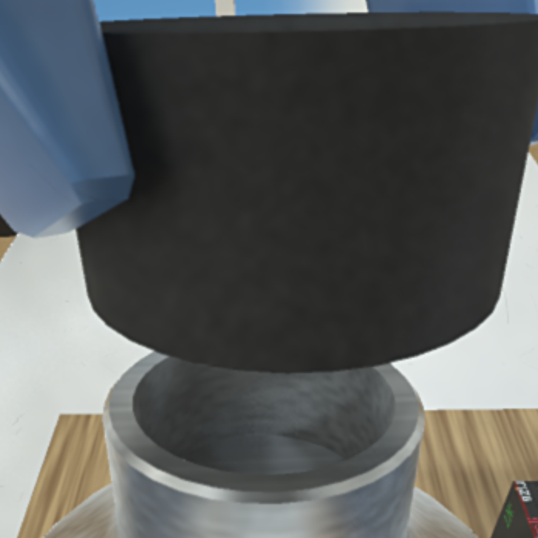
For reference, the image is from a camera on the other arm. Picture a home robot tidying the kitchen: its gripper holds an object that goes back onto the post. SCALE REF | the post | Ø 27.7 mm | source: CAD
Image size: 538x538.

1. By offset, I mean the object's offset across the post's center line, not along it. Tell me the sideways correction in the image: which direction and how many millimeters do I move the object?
Left, 2.1 mm
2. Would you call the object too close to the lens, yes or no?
No
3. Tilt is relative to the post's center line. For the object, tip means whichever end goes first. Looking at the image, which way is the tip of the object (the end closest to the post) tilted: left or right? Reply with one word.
right
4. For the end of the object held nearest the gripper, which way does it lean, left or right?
left
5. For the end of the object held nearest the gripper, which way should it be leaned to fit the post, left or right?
right
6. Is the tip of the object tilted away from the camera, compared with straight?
Yes
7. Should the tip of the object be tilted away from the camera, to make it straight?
No
